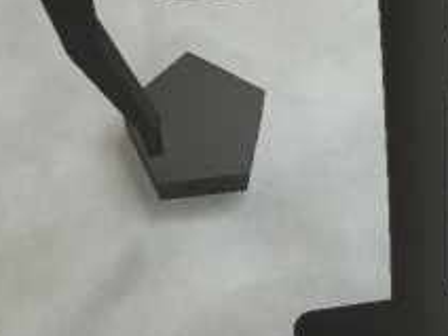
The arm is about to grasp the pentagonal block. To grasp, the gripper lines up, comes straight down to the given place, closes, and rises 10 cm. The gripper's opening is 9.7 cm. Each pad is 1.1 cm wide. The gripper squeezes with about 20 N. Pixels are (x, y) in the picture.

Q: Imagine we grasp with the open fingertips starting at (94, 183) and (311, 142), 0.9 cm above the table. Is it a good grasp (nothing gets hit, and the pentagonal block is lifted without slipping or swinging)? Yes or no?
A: Yes
